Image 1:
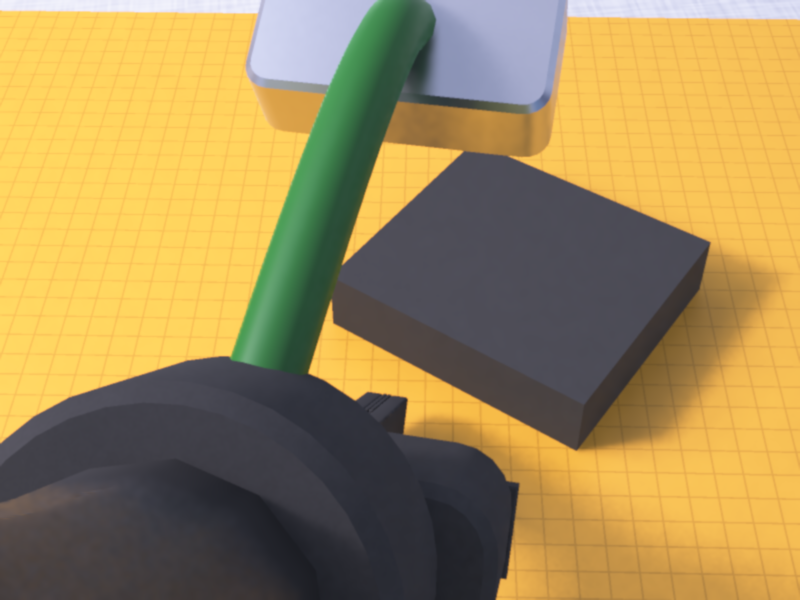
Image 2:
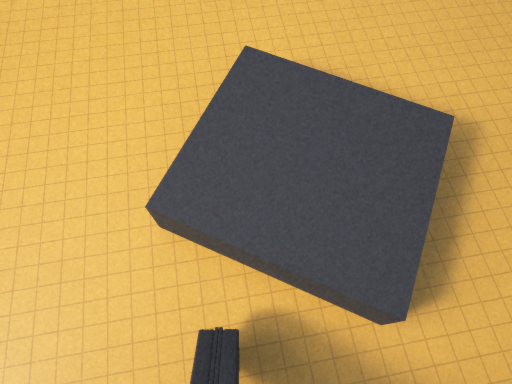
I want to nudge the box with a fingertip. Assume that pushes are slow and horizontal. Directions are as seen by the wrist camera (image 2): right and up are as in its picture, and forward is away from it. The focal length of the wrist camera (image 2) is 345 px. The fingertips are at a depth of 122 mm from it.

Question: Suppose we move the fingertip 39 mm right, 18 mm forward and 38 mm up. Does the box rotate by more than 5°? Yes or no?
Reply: Yes

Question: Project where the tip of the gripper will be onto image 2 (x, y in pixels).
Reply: (320, 231)

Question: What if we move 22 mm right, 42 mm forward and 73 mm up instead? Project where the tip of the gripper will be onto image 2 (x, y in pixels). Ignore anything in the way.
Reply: (275, 152)

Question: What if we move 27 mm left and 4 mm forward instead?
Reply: (145, 339)
